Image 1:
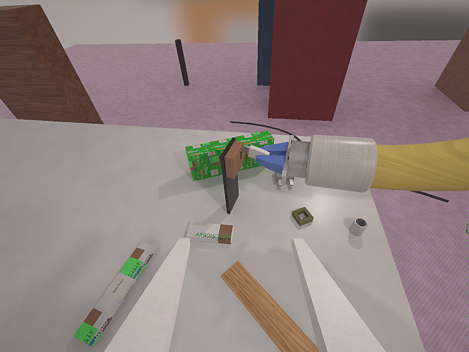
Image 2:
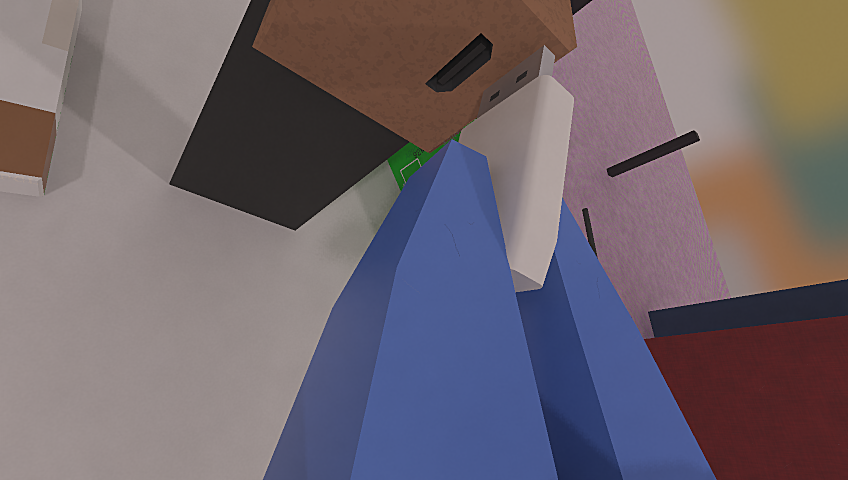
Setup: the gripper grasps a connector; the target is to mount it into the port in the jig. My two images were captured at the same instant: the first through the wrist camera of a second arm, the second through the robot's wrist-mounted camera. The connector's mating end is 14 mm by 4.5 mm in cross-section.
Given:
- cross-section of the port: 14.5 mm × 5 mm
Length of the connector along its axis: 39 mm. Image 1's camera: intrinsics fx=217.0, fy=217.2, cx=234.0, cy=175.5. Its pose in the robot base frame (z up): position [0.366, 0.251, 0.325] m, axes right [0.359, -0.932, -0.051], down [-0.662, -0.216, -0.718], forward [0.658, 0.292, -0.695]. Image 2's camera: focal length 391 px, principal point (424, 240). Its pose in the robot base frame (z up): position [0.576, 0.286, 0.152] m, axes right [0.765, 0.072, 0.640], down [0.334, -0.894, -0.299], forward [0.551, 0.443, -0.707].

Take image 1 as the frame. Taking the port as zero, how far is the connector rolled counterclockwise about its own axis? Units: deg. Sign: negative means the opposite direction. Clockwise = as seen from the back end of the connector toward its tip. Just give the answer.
4
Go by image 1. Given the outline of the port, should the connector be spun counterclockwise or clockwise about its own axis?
Clockwise
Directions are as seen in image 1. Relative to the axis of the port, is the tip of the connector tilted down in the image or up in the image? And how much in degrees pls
Up, 10°
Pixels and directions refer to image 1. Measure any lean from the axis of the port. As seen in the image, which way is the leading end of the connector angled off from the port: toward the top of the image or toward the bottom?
top
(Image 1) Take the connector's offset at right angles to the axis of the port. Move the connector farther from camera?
No
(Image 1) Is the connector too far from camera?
Yes
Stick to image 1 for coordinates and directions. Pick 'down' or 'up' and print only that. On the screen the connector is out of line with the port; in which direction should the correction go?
down
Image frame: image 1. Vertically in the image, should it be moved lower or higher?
Lower
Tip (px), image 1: (244, 148)
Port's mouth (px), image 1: (241, 155)
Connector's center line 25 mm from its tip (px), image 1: (259, 154)
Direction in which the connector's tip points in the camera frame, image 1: [-0.88, -0.39, 0.27]
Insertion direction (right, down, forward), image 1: [-0.93, -0.22, 0.29]
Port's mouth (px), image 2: (460, 68)
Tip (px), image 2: (520, 76)
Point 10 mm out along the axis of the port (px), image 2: (458, 109)
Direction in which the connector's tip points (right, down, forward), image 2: [0.24, -0.88, 0.40]
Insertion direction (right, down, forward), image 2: [0.07, -0.89, 0.44]
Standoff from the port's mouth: 3 mm
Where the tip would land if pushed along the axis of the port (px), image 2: (519, 65)
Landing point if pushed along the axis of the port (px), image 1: (242, 148)
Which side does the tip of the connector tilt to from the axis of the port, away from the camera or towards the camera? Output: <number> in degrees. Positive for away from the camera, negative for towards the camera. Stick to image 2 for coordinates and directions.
0
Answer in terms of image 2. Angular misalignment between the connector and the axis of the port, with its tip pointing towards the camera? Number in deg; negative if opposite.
0
